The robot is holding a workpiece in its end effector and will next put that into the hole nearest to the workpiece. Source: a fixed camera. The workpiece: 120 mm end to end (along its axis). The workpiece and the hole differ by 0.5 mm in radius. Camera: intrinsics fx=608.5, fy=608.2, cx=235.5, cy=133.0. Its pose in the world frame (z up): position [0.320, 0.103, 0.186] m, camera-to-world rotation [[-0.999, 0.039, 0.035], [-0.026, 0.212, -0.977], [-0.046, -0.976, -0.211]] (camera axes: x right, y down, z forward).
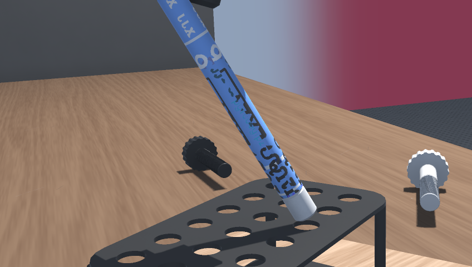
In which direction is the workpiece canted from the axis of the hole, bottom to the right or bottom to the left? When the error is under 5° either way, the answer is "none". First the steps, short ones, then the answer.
Bottom at [306, 215]
50 mm back along its center line: [241, 109]
If it were straight, that would be at [303, 89]
The difference has a component of 62.8 px to the left
At about 2.65 px/mm, that's 62.8 / 2.65 = 23.7 mm
Its tail end leans asin(23.7 / 50) = 28° that way, so its bottom points to the right
Answer: Right

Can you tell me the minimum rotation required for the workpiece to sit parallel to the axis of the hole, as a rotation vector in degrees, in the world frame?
[3, -29, 0]

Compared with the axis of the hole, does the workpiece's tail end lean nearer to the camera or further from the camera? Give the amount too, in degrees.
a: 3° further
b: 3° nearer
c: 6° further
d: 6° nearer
d

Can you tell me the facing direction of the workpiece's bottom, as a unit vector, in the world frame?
[-0.48, -0.05, -0.88]

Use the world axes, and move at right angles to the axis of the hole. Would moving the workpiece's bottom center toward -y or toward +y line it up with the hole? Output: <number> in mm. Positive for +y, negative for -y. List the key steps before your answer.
Move to the right ≈ -0.3 mm, along [-1.00, 0.08, 0.00]
Move further from the camera ≈ 0.3 mm, along [-0.08, -1.00, 0.00]
y: -0.3 × 0.08 + 0.3 × -1.0 = -0.3 mm
Answer: -0.3

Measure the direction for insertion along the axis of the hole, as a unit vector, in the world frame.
[0.00, 0.00, -1.00]

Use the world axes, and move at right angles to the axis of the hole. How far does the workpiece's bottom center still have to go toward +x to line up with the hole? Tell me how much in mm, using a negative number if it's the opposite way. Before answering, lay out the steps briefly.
Move to the right ≈ -0.3 mm, along [-1.00, 0.08, 0.00]
Move further from the camera ≈ 0.3 mm, along [-0.08, -1.00, 0.00]
x: -0.3 × -1.0 + 0.3 × -0.08 = 0.3 mm
Answer: +0.3

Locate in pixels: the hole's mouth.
[306, 224]

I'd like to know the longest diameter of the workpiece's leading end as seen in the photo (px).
20

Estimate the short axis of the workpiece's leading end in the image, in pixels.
8

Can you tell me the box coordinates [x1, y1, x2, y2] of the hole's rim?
[292, 220, 319, 229]

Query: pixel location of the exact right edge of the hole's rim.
[320, 224]

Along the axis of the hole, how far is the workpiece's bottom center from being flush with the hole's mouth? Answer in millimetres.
4.2 mm

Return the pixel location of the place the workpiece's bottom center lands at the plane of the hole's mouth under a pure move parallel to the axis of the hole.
[307, 225]

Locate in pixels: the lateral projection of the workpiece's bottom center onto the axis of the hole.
[306, 214]
